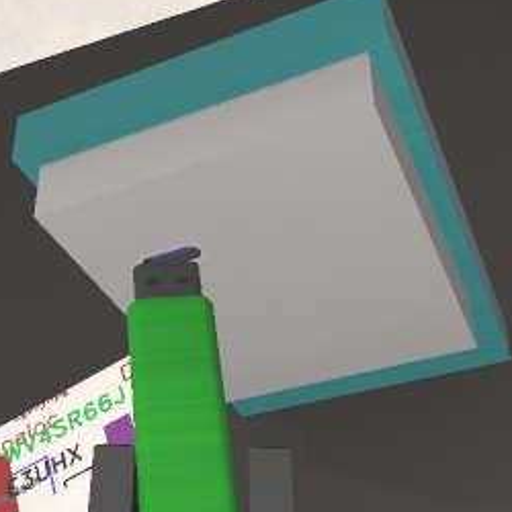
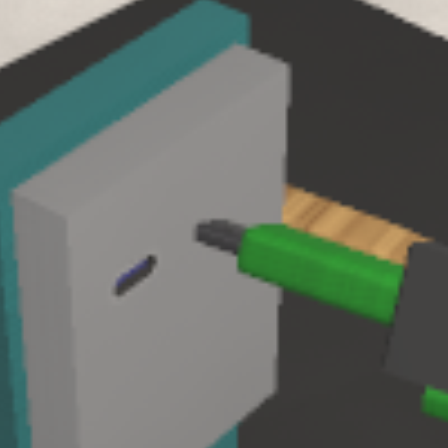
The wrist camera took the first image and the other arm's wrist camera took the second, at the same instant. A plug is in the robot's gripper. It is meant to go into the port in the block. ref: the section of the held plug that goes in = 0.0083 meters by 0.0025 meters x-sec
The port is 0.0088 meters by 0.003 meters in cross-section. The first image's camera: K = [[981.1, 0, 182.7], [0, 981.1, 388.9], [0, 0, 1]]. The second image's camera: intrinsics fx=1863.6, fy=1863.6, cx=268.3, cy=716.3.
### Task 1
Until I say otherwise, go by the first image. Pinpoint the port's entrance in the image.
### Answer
[171, 258]
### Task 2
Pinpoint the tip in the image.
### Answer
[165, 267]
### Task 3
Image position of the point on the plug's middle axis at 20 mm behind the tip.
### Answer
[178, 401]
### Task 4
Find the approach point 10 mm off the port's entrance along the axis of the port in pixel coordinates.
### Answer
[169, 318]
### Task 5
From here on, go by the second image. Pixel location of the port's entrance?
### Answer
[134, 275]
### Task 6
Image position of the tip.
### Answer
[208, 229]
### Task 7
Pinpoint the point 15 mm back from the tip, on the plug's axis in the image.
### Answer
[312, 266]
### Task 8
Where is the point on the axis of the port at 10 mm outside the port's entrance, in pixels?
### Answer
[195, 305]
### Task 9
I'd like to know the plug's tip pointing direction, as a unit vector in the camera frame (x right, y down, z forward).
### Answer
[-0.87, -0.38, 0.31]
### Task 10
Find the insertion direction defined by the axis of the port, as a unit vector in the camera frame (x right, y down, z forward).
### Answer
[-0.81, -0.46, 0.37]
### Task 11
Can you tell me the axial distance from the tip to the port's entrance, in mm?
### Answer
9
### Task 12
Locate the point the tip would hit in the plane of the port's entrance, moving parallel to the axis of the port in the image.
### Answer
[152, 203]
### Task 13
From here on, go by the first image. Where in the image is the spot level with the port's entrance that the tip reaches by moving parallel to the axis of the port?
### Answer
[167, 212]
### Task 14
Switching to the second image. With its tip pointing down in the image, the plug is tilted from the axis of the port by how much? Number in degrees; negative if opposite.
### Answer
5
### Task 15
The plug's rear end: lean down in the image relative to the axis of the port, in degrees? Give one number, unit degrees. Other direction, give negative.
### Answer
-5
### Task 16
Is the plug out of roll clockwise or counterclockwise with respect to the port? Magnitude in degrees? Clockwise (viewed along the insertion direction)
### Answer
26° clockwise
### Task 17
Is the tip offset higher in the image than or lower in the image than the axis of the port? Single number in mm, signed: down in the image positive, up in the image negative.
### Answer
-9
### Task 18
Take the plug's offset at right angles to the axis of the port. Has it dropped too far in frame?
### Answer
No
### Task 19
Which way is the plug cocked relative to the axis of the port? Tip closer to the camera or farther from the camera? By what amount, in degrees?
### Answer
5° closer
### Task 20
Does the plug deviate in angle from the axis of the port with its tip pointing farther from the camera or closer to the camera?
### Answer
Closer
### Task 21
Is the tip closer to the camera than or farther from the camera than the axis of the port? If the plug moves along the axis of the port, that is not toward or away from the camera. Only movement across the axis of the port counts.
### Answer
Closer
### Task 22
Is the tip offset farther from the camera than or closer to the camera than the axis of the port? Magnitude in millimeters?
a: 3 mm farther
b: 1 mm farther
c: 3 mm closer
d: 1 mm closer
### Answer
c
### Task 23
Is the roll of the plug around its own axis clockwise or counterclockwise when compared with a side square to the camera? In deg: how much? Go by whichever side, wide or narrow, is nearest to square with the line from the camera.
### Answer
Hard to tell from this view: probably between 6° counterclockwise and 37° counterclockwise. I'd look again from closer, or from another side.
